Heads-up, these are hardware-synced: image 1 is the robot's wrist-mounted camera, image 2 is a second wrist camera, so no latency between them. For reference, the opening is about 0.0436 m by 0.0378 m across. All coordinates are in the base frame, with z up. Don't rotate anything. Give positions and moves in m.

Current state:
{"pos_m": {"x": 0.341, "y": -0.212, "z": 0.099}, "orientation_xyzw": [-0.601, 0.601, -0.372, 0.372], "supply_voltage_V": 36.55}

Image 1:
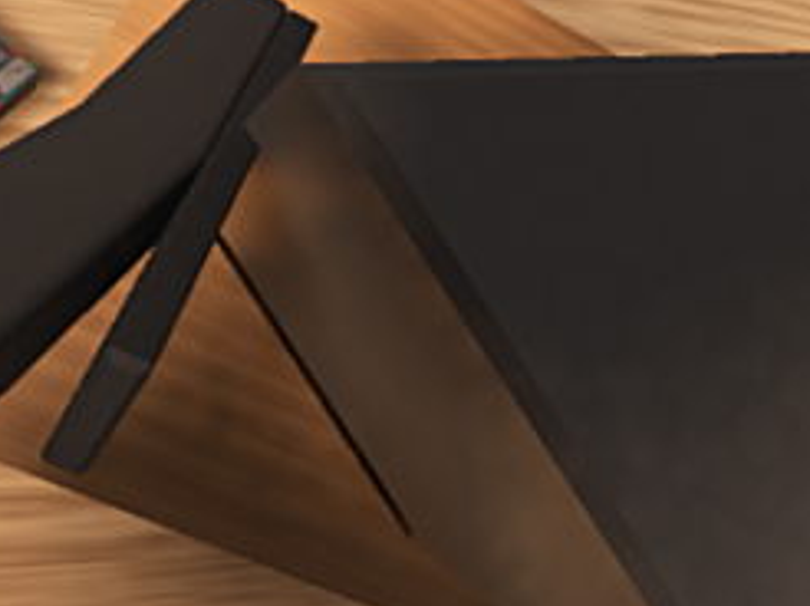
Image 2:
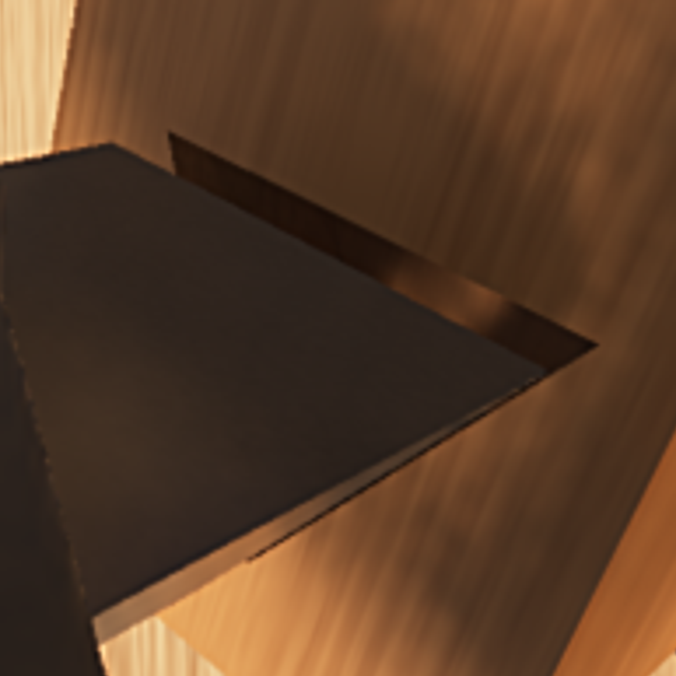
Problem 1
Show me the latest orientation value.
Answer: [-0.601, 0.601, -0.372, 0.372]

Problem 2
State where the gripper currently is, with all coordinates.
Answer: {"x": 0.341, "y": -0.212, "z": 0.099}
